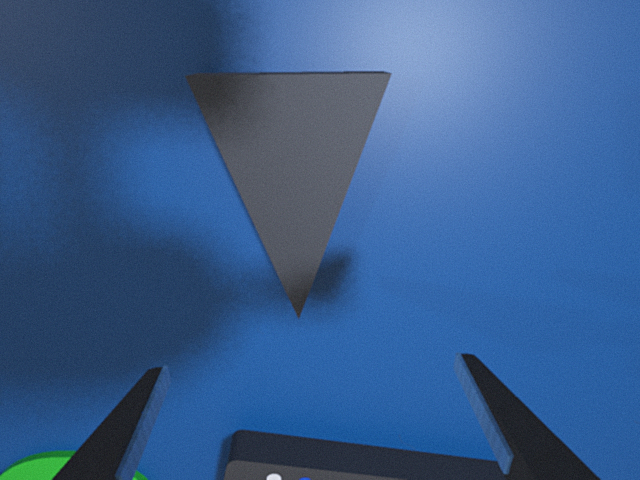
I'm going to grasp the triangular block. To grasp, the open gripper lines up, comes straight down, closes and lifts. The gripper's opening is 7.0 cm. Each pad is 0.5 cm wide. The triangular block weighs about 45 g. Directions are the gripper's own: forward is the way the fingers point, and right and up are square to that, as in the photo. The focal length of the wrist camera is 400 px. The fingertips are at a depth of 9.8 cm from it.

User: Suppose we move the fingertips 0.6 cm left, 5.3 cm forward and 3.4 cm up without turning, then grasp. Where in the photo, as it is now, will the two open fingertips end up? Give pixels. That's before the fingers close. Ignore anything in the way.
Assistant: (182, 177) and (394, 170)

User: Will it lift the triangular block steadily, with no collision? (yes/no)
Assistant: no
